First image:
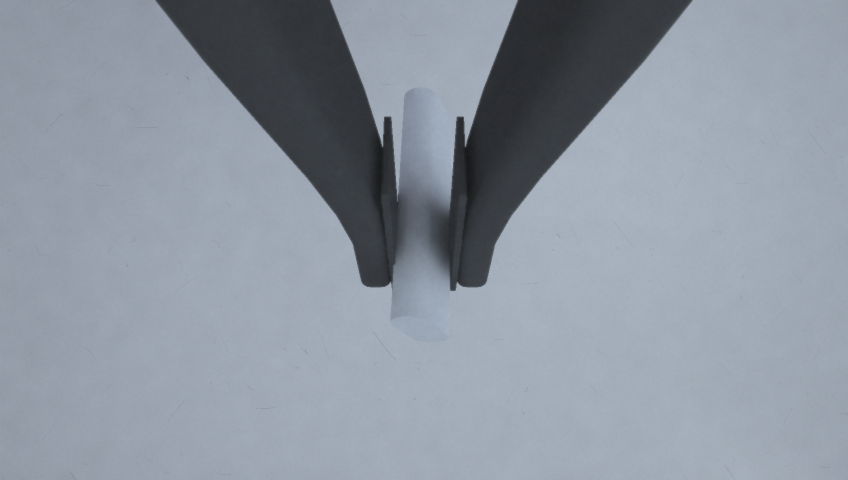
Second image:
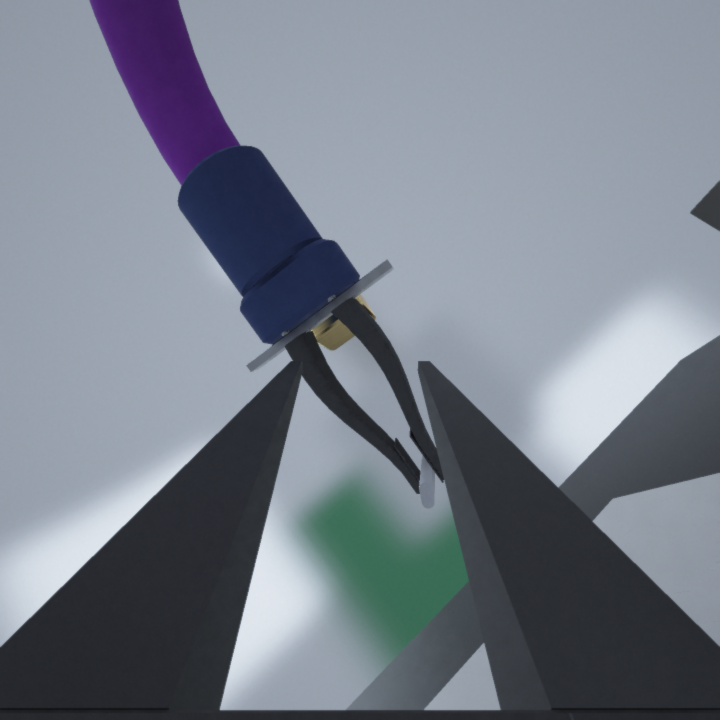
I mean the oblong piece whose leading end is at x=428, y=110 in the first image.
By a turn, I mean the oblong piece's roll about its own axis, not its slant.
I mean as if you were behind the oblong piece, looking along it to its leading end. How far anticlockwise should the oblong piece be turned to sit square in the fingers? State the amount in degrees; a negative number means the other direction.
-24

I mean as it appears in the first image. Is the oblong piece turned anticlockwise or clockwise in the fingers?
Anticlockwise

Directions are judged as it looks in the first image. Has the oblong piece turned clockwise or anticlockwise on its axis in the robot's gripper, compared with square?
Anticlockwise
